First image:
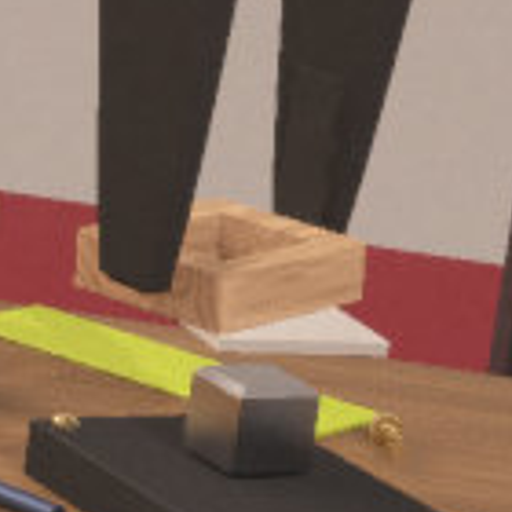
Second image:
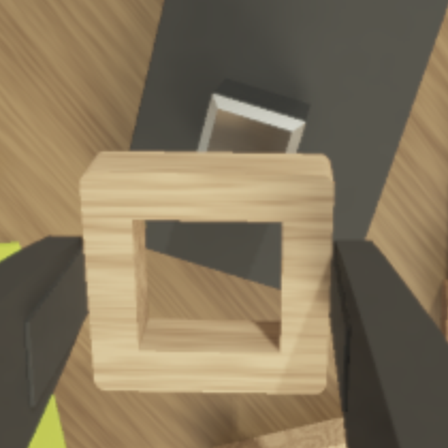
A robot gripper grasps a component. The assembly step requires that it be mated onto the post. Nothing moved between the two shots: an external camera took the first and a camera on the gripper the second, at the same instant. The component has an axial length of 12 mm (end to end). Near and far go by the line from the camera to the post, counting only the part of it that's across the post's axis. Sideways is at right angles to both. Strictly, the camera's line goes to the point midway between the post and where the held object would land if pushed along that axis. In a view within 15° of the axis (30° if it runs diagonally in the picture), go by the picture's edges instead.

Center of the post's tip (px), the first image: [257, 374]
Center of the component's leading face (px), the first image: [218, 292]
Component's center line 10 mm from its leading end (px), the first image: [221, 247]
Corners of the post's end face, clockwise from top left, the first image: [206, 365], [269, 363], [309, 384], [245, 386]
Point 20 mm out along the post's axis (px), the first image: [271, 282]
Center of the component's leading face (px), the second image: [214, 259]
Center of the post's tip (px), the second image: [245, 155]
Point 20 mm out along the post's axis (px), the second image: [229, 186]
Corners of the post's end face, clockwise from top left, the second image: [217, 108], [292, 131], [271, 200], [199, 178]
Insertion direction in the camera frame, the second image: [0.10, -0.33, 0.94]
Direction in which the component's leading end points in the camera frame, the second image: [0.01, -0.35, 0.94]
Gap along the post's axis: 12.8 mm
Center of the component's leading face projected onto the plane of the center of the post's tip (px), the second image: [224, 235]
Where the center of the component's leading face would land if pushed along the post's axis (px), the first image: [210, 350]

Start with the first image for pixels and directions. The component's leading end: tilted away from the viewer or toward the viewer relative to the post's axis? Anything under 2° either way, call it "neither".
Away

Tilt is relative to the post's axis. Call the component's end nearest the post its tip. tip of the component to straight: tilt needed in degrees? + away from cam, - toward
-3°

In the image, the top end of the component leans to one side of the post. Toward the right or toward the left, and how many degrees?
Toward the left, 4°

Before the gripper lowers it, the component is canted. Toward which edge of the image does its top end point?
Left

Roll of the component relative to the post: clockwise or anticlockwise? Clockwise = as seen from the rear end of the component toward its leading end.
Anticlockwise

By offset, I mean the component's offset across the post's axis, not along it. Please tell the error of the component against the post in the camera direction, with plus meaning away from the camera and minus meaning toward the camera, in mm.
+15.0 mm

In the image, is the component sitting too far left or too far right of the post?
Left

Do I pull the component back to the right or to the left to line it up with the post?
right

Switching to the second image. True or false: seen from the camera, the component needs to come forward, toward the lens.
True

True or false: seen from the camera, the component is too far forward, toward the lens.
False
